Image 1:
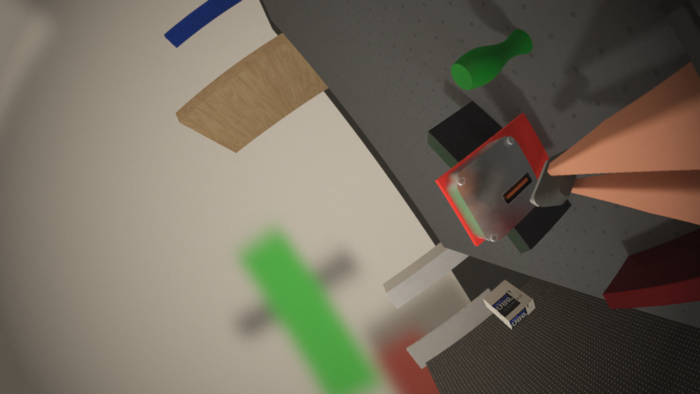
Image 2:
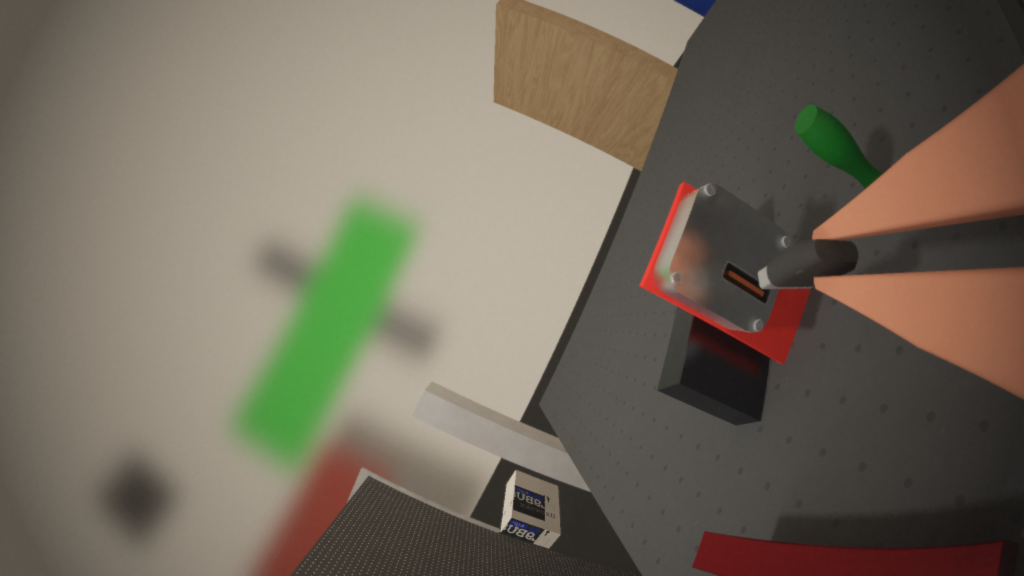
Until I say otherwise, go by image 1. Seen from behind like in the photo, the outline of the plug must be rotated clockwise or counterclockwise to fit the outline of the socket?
clockwise
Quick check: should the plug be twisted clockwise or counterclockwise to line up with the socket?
clockwise
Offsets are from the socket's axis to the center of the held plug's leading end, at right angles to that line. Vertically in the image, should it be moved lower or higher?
Lower
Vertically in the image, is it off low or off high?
High
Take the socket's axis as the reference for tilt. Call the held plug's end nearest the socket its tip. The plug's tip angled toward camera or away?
away
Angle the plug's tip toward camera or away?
toward
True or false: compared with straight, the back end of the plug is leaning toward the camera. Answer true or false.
true
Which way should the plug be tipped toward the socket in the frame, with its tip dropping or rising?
rising
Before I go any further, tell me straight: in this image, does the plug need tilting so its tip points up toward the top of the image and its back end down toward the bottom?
Yes
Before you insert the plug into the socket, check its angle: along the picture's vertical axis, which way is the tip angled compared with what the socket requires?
Down
